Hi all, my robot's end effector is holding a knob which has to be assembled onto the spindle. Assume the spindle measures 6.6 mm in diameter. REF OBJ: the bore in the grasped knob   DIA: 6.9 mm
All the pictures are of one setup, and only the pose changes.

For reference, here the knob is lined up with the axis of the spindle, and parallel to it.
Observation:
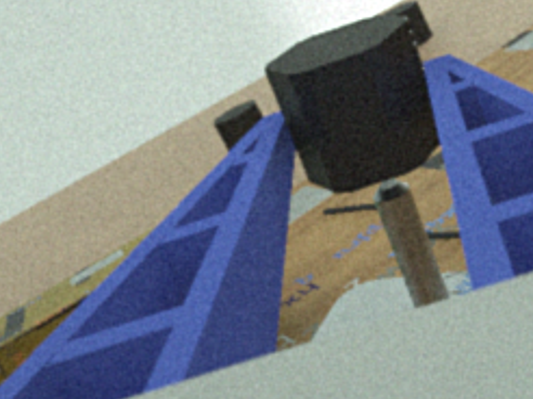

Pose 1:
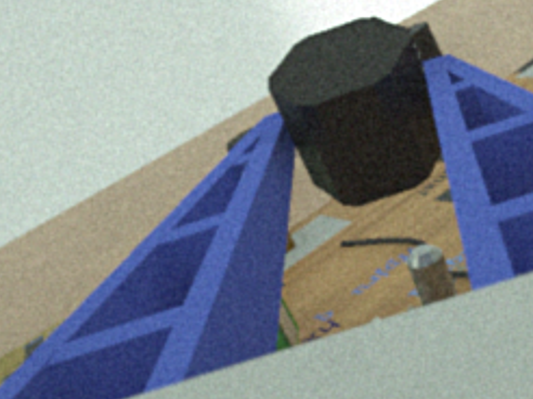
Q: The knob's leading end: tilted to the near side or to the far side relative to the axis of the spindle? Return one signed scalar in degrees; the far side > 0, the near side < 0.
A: 14
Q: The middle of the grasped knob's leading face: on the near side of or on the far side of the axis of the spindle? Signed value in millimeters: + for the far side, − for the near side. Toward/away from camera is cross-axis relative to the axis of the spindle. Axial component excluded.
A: 3.7

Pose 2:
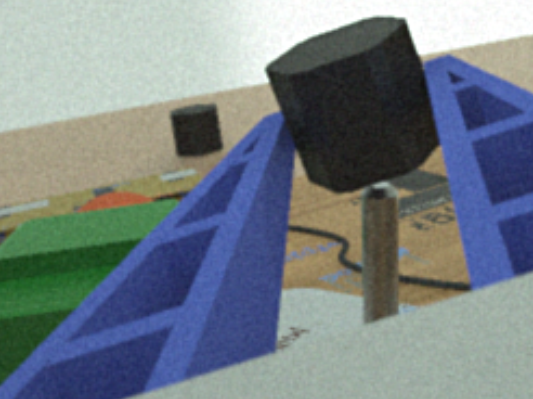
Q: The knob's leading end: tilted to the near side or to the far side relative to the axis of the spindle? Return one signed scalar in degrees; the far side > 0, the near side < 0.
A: 5
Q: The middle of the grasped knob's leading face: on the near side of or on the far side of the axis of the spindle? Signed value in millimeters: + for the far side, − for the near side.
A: -4.5
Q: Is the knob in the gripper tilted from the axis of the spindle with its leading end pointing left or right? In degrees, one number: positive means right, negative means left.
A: 19

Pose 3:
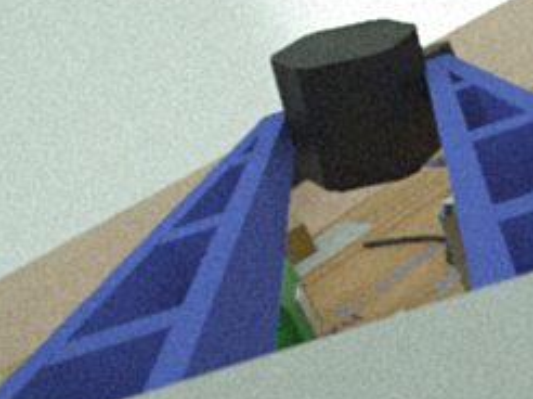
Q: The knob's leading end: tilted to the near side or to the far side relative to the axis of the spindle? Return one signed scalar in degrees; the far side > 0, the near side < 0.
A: 5
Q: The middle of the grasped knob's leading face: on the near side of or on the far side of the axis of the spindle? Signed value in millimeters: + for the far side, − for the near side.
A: 1.5
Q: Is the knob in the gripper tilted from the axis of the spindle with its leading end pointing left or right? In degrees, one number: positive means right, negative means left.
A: -6

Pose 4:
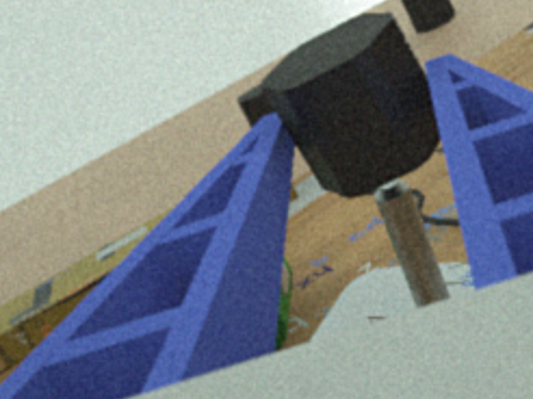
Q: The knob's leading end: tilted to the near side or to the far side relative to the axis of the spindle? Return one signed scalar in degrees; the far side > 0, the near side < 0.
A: 1
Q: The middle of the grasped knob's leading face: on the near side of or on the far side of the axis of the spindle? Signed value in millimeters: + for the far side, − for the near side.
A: -4.1
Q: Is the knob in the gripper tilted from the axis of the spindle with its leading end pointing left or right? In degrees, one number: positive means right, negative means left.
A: 9

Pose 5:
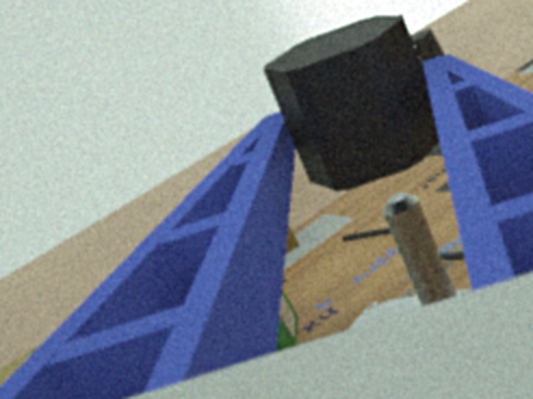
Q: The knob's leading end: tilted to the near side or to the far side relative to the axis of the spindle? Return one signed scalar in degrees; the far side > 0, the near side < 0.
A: 0
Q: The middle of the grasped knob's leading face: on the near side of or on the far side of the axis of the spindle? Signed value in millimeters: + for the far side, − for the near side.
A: -1.7
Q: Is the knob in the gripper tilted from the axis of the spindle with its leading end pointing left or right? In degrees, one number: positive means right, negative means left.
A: -1
